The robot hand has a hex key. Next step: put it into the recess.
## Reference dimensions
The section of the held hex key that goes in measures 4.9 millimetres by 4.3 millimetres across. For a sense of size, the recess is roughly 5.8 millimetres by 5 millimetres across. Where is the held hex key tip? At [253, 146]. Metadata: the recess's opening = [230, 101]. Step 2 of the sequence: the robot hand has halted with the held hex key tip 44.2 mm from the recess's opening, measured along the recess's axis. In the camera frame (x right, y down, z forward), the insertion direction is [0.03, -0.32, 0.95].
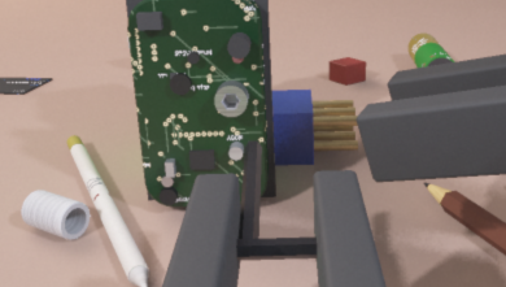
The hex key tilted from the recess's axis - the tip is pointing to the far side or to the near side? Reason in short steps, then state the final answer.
If it were straight, the hex key would be seen about 22° from end-on
It's seen about 32° from end-on
Its back end leans 32 - 22 = 10° to the far side, so its tip points to the near side
Answer: Near side

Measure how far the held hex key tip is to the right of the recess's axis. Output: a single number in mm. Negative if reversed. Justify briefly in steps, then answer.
Tip at [253, 146], recess at [230, 101]
Gap along the axis ≈ 44.2 mm
Pushed straight in, it lands at [259, 101]
Its miss has a component of 27.7 px right
Scale that way ≈ 2.8 px/mm
Offset = 27.7 / 2.8 = 9.9 mm
Answer: 9.9

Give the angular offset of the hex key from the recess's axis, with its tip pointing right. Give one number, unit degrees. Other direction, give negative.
-3

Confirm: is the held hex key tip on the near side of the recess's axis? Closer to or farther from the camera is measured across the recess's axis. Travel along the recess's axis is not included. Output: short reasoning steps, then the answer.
Tip at [253, 146], recess at [230, 101]
Gap along the axis ≈ 44.2 mm
Pushed straight in, it lands at [259, 101]
Its miss has a component of 5.9 px to the near side
Scale that way ≈ 2.67 px/mm
Offset = 5.9 / 2.67 = 2.2 mm
Answer: Yes

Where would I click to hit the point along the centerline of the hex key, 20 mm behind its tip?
[251, 186]

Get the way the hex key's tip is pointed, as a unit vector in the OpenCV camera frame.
[0.01, -0.48, 0.88]

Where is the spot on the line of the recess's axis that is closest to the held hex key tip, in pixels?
[218, 147]
